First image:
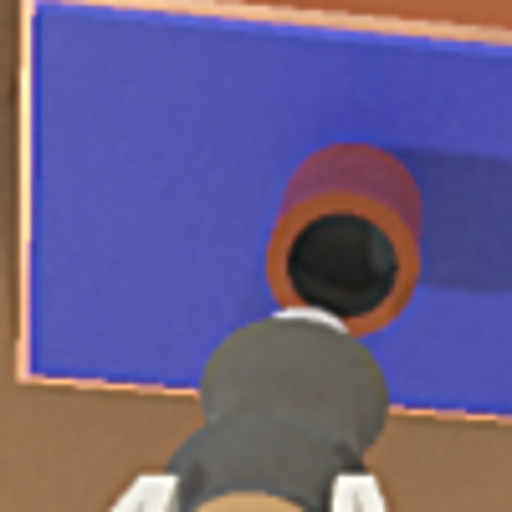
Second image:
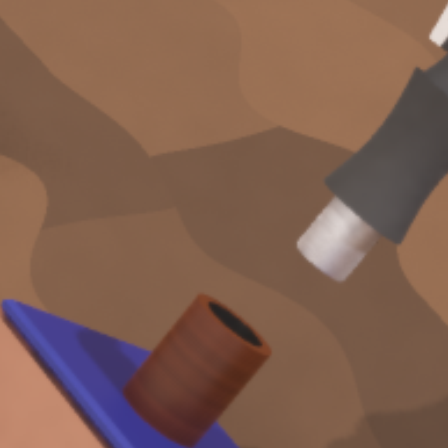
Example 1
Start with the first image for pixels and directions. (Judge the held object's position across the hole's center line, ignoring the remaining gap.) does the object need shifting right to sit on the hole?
yes
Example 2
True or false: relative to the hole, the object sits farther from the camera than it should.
True
